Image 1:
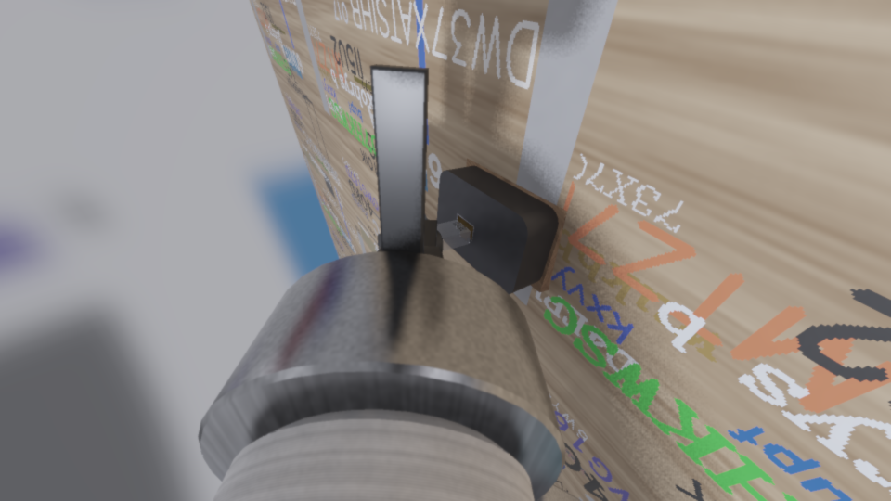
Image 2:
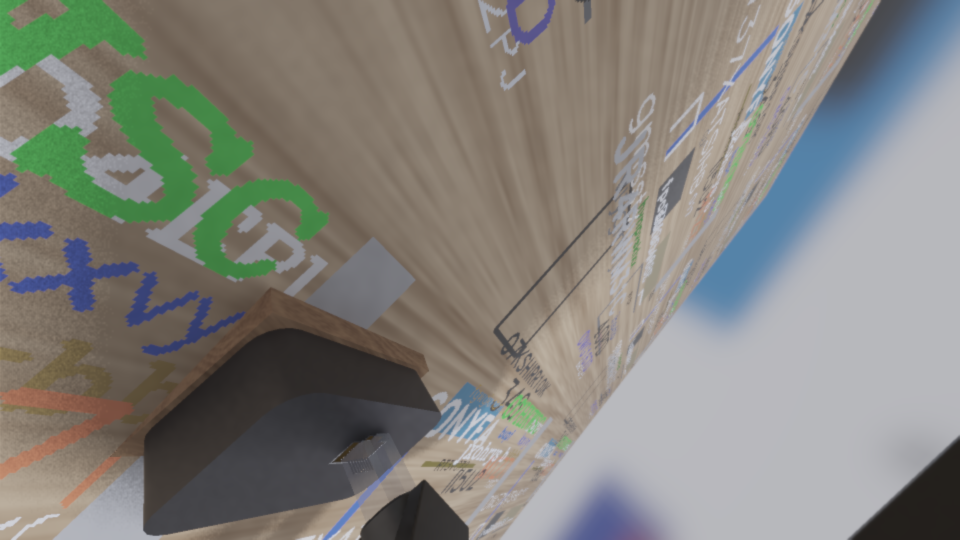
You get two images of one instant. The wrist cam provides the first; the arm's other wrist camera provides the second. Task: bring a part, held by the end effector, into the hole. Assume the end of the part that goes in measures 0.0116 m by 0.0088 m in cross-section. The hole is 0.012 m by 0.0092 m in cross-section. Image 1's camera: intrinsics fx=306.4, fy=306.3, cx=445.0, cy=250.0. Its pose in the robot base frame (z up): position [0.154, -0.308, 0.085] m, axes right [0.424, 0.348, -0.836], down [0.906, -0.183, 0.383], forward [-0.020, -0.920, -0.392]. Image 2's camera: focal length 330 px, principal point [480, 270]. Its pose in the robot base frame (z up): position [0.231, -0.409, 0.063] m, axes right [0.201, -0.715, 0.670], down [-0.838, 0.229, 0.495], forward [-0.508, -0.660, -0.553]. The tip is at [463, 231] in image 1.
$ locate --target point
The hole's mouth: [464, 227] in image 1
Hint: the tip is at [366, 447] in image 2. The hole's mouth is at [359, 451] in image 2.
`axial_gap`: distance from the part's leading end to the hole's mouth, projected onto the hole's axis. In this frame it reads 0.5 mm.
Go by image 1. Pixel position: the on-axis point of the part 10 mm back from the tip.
[444, 236]

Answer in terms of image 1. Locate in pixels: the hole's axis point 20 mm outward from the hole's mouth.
[426, 238]

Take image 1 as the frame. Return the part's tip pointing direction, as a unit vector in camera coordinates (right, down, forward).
[0.86, -0.24, 0.44]

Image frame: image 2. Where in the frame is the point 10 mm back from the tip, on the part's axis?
[384, 486]

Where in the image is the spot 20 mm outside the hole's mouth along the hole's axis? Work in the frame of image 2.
[393, 536]

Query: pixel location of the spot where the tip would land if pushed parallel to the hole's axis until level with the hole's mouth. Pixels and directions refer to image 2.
[366, 446]

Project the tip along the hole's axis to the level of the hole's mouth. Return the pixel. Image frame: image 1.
[464, 231]

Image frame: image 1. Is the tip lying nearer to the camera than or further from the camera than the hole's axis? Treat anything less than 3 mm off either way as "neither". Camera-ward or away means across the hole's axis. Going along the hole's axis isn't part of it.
neither

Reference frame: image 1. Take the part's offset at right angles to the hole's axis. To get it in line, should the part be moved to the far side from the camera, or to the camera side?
To the camera side, 1.3 mm.

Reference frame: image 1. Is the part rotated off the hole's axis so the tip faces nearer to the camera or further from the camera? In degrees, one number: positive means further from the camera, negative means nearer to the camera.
-2.8

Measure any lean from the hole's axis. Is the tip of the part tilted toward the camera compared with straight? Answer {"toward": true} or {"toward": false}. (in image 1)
{"toward": true}

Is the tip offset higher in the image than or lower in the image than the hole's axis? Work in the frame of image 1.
Lower

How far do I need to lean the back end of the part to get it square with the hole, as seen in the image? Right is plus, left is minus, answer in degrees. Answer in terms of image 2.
-2.1°

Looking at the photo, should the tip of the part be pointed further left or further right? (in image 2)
It should be pointed further right.
